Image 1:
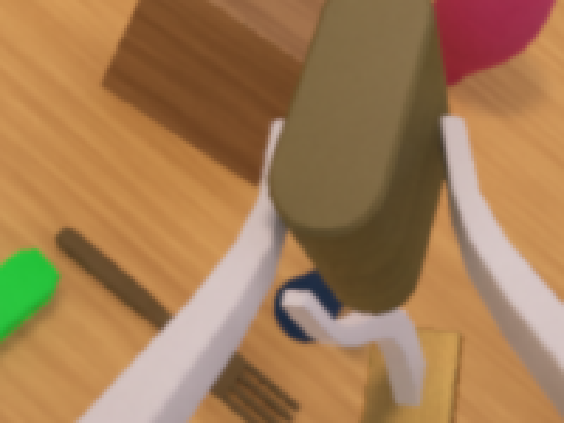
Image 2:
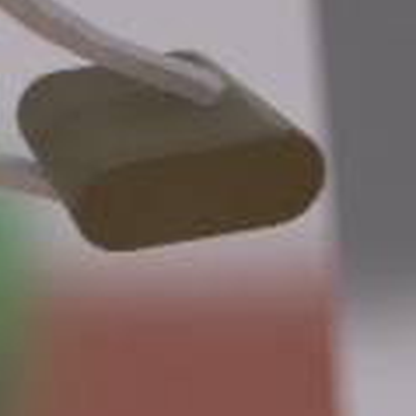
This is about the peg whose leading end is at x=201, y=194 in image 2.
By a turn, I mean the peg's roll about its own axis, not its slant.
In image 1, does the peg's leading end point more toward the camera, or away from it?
away

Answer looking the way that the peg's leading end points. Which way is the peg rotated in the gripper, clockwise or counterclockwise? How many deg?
clockwise, 17°

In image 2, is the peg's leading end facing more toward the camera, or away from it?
toward
